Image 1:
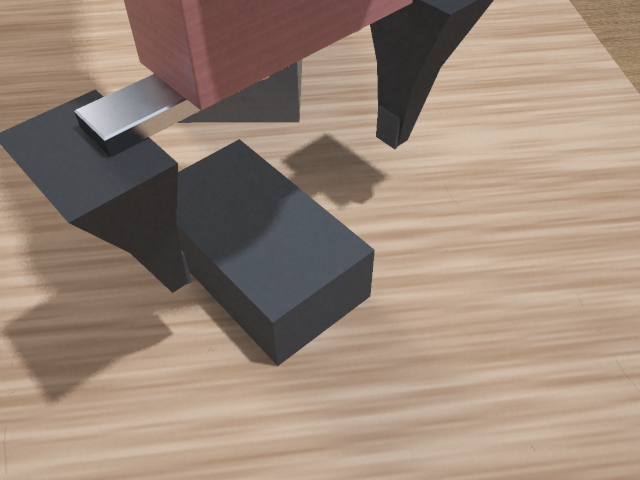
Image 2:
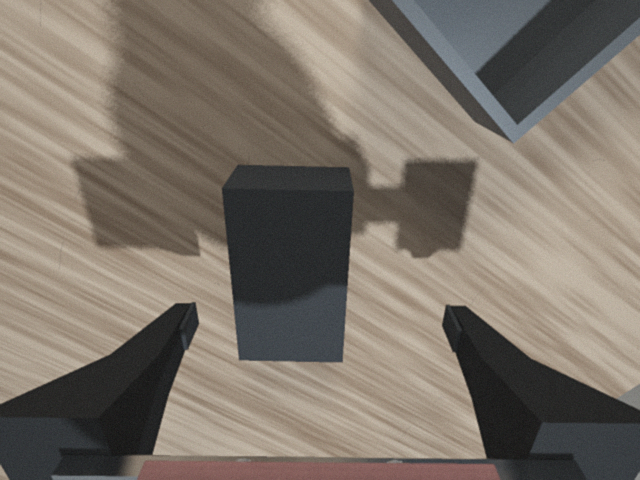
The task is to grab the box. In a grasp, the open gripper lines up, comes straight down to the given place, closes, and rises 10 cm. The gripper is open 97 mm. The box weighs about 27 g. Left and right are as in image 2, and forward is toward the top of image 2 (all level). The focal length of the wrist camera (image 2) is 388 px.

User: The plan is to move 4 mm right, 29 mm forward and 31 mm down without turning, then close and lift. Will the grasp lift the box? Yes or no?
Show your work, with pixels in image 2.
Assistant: Open fingertips: (218, 213) and (444, 215)
Their height above the table: 5 mm
Way in: clear.
The fingers overlap it by 24 mm from their tips.
Width at the pads: 48 mm
Once gripped, the pads press on it about 10° from head-on.
Weight: about 27 g
Center of mass: (292, 267), 21 mm horizontally from the middle of where it's gripped
The pads can hold that.
Answer: Yes
